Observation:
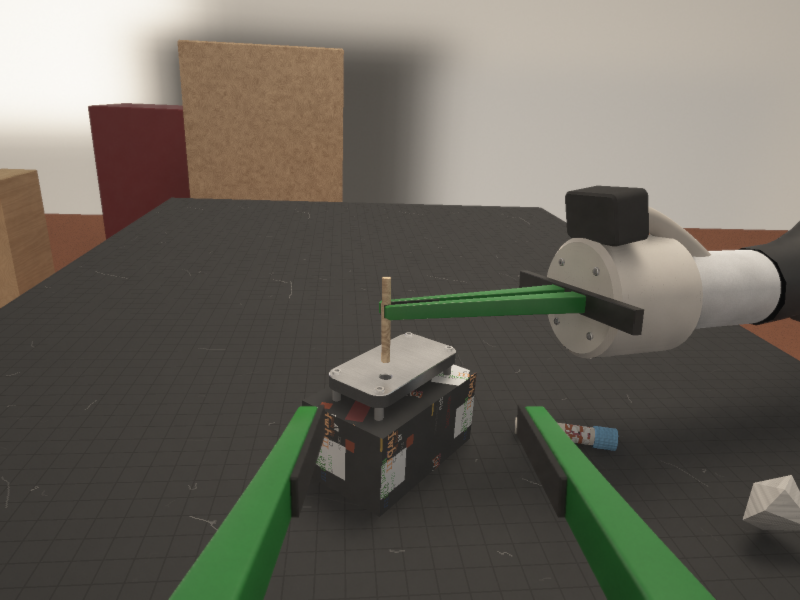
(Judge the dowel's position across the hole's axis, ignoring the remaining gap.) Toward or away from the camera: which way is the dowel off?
Away from the camera
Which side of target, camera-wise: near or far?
Far.
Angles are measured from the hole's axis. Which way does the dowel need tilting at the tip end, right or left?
Left
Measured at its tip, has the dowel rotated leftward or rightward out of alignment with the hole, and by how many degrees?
Rightward, 2°
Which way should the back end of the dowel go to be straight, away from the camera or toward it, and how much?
Toward the camera, 7 degrees.
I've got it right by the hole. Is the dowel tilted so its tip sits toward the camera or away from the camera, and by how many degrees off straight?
Tip toward the camera, 7°
